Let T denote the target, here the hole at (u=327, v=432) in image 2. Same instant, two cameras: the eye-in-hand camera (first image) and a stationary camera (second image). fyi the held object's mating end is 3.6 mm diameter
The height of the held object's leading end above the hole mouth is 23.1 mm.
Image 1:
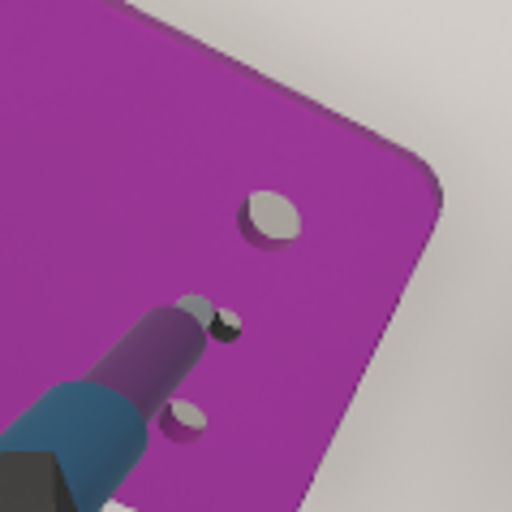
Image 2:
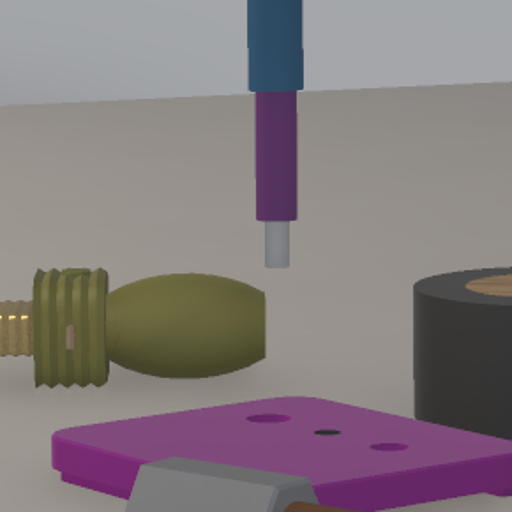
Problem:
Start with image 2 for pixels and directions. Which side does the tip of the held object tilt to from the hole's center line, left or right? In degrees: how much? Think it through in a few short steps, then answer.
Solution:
Tip at (277,266)
30 mm back along its center line: (275,62)
If it were straight, that would be at (275,62)
The difference has a component of 0.5 px right
At about 6.91 px/mm, that's 0.5 / 6.91 = 0.1 mm
Its back end leans asin(0.1 / 30) = 0° that way
Answer: 0°
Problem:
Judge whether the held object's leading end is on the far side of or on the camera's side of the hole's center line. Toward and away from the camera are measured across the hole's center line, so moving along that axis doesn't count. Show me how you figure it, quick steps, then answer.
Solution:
Image 2: tip at (277,266), hole at (327,432)
Image 1: tip at (195,311), hole at (223,325)
Let g be the gap along the axis, d the offset away from image 2's camera, and s the offset to the right in image 2
s ≈ -7.1 mm
In image 2 it looks 24.3 mm out along the axis: 0.98 g + 0.19 d = 24.3
In image 1 it looks 0.5 mm out along the axis: 0.44 g - 0.82 d + 0.37 s = 0.5
Solving: g = 23.1 mm, d = 8.6 mm
Answer: Far side
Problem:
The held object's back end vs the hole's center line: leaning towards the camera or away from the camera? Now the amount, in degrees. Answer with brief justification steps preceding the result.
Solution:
If it were straight, the held object would be seen about 82° from end-on
It's seen about 82° from end-on
Its back end leans 82 - 82 = 0°
Answer: 0°
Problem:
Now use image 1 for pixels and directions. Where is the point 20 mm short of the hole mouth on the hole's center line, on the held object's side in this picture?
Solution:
(168,394)
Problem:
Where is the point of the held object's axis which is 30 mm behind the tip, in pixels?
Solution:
(72,449)
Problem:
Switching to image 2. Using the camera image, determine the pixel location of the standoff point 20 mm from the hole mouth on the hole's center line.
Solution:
(326,296)
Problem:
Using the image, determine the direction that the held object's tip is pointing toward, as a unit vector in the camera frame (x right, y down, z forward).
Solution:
[0.03, 0.99, 0.15]
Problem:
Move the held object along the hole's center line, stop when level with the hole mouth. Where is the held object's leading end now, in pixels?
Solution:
(278,421)
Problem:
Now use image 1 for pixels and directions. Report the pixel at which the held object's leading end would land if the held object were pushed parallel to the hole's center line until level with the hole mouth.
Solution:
(257,242)
